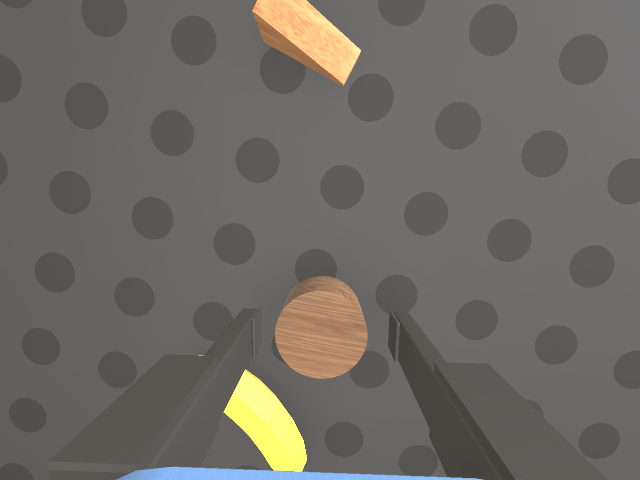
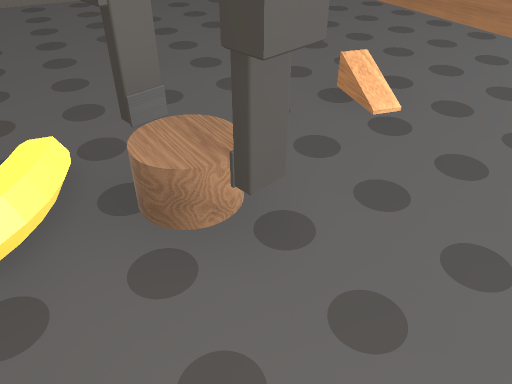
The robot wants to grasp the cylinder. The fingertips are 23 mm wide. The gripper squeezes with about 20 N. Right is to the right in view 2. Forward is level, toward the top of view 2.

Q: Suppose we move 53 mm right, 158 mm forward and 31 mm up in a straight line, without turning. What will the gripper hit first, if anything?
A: Nothing
